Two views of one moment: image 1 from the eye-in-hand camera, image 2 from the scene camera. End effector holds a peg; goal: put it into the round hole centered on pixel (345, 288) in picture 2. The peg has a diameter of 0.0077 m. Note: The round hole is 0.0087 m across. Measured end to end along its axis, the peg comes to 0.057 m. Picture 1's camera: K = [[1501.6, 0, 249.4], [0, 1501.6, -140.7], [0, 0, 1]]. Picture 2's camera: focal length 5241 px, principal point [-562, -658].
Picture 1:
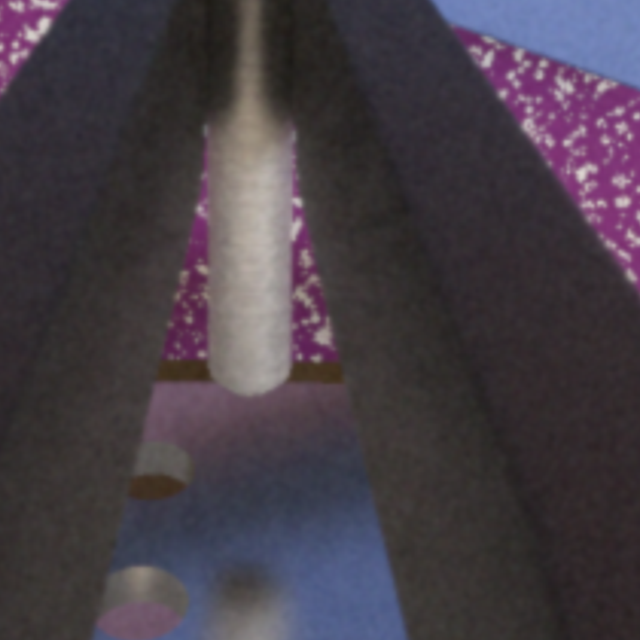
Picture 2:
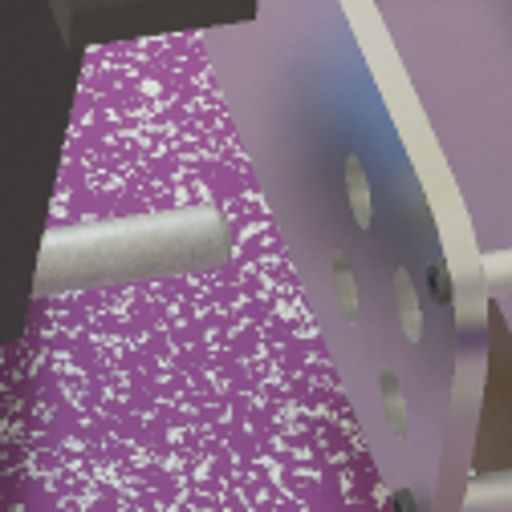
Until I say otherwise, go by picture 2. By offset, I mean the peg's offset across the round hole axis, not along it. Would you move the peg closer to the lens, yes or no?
Yes

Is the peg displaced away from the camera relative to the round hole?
Yes

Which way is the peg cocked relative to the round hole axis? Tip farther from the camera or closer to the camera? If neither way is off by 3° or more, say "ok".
ok

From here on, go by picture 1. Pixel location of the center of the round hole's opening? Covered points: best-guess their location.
[151, 470]

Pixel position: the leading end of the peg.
[249, 378]

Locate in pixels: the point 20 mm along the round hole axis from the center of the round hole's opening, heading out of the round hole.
[150, 291]

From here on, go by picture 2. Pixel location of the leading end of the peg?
[224, 233]

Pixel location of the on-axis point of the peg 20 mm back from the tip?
[62, 260]

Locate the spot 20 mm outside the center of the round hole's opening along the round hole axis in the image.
[181, 316]

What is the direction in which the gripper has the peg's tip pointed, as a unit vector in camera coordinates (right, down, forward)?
[0.98, -0.13, 0.15]

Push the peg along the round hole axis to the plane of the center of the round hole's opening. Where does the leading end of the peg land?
[320, 217]

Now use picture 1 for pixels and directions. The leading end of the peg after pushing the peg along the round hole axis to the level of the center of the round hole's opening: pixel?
[248, 483]

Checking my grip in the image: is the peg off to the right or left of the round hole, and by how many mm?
Right, 9.5 mm

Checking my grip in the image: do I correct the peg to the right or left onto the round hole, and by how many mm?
Left, 9.5 mm
